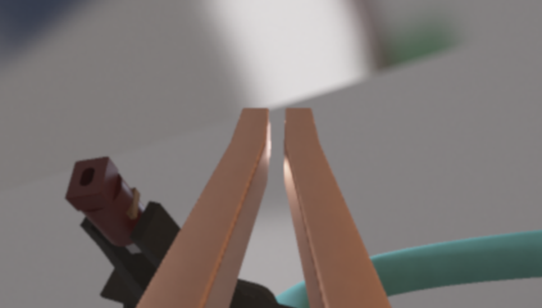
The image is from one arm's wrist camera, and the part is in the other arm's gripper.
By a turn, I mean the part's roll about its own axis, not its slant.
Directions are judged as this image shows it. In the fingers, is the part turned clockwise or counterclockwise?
Counterclockwise
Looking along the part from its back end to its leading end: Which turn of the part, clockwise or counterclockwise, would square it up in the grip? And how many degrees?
Counterclockwise, 22°
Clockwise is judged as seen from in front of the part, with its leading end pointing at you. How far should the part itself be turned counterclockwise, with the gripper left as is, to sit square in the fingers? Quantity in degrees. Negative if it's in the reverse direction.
-22
